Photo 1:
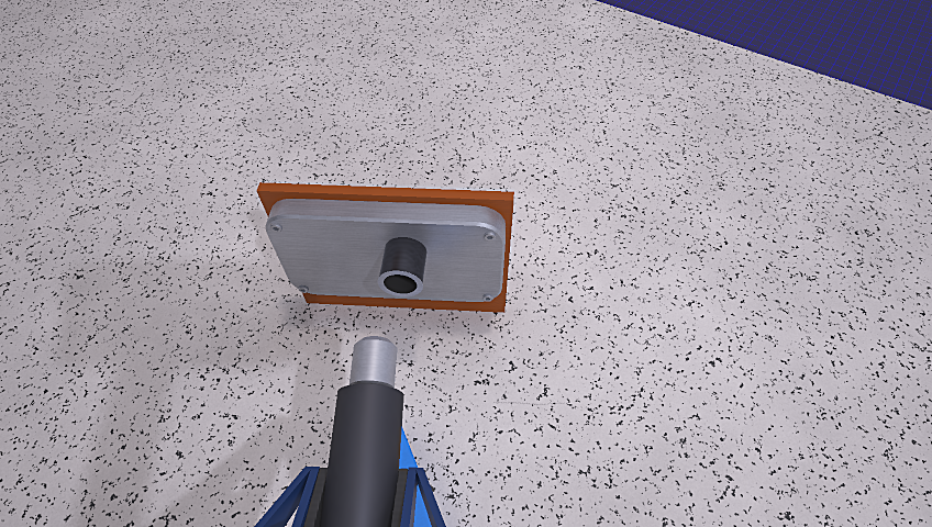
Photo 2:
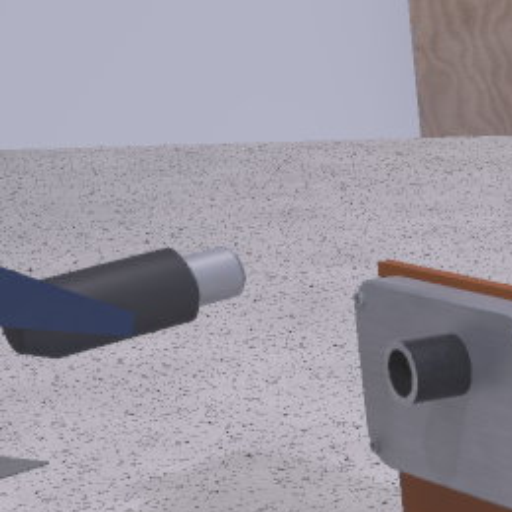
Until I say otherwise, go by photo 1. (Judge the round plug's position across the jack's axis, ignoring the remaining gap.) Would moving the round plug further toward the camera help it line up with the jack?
No
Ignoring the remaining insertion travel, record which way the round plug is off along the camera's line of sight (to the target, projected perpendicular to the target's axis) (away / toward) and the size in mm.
Toward, 29.1 mm
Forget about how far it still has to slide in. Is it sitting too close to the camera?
Yes
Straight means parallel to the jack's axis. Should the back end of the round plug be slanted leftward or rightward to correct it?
It should be slanted leftward.
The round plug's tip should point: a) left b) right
b
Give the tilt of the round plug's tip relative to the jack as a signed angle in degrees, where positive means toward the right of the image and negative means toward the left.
-4°
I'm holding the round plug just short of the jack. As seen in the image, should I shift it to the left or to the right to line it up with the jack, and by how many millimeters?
To the right, 4.2 mm
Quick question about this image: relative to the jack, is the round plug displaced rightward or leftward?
It's displaced leftward.
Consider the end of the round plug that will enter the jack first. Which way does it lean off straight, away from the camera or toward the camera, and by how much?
Toward the camera, 6°
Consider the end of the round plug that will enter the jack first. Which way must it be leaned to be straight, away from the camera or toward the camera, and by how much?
Away from the camera, 6°
